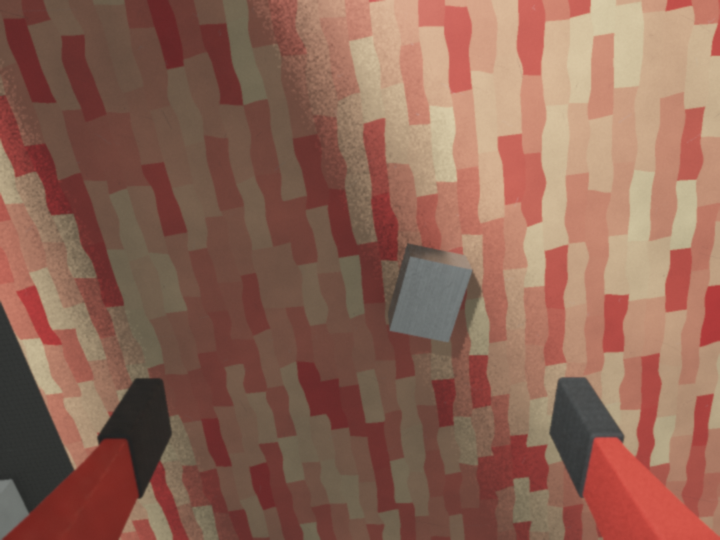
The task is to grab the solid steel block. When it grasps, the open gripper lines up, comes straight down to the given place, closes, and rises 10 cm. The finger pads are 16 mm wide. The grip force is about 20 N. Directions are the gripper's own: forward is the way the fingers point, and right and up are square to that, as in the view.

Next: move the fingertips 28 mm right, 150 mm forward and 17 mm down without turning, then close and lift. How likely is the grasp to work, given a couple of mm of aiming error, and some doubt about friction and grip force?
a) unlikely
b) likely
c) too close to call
b
